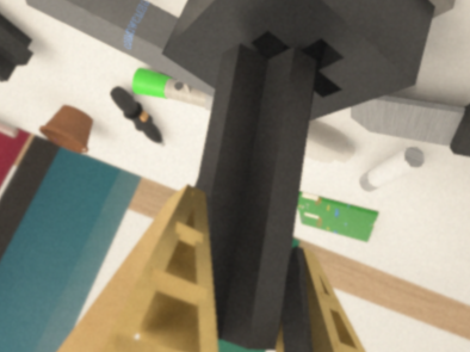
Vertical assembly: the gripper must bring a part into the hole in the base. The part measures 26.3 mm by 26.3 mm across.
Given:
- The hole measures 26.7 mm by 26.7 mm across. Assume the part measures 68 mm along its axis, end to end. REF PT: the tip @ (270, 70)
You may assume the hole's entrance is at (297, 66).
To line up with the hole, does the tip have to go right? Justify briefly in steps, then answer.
Tip at (270, 70), hole at (297, 66)
Gap along the axis ≈ 2.9 mm
Pushed straight in, it lands at (273, 61)
Its miss has a component of 24.5 px left
Scale that way ≈ 3.76 px/mm
Offset = 24.5 / 3.76 = 6.5 mm
Answer: Yes
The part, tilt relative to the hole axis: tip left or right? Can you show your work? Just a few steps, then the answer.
Tip at (270, 70)
50 mm back along its center line: (238, 258)
If it were straight, that would be at (202, 247)
The difference has a component of 37.8 px right
At about 4.25 px/mm, that's 37.8 / 4.25 = 8.9 mm
Its rear end leans asin(8.9 / 50) = 10° that way, so its tip points left
Answer: Left
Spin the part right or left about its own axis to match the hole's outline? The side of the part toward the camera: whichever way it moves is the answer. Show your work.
Across its tip, its midline runs from (230, 48) to (304, 90)
Matched to the hole, that would run from (228, 49) to (307, 89)
So it's rolled about 5° right
Answer: Left
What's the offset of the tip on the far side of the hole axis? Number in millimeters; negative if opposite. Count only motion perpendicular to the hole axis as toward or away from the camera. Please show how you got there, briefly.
Tip at (270, 70), hole at (297, 66)
Gap along the axis ≈ 2.9 mm
Pushed straight in, it lands at (273, 61)
Its miss has a component of 3.8 px to the far side
Scale that way ≈ 2.24 px/mm
Offset = 3.8 / 2.24 = 1.7 mm
Answer: 1.7
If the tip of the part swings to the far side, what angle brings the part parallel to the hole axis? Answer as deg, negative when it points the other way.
4
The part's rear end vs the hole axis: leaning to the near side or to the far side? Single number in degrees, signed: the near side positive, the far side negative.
-4
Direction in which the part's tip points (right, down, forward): [0.16, -0.96, 0.22]
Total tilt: 11 deg
